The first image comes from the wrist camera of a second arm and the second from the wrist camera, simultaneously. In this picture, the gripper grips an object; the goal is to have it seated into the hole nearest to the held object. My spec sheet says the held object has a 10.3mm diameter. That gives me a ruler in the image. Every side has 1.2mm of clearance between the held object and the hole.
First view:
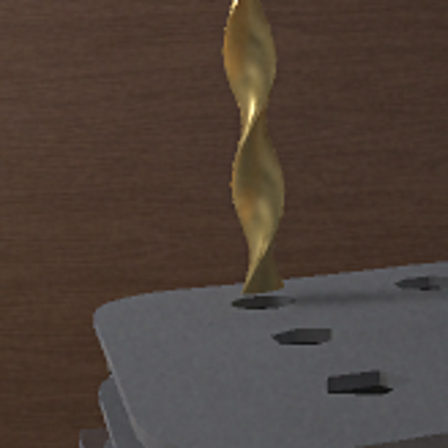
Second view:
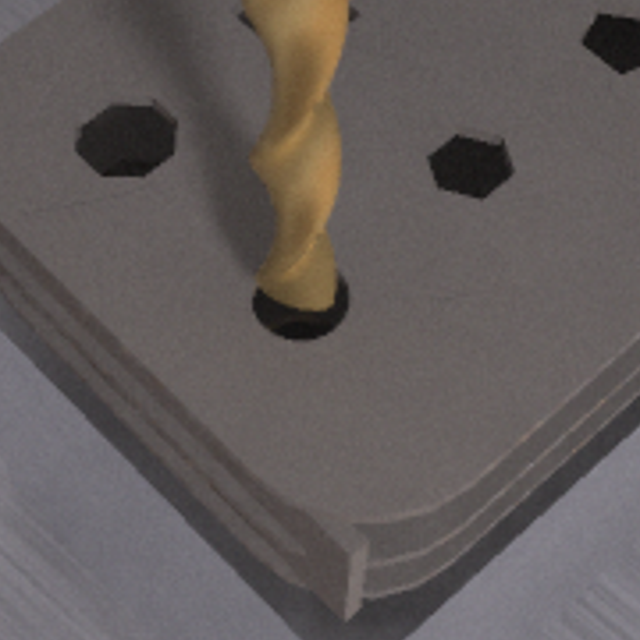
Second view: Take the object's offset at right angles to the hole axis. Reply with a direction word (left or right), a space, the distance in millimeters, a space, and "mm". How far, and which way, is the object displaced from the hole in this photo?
left 0.7 mm
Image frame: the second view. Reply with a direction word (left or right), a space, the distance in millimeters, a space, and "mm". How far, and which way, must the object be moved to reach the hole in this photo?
right 0.7 mm
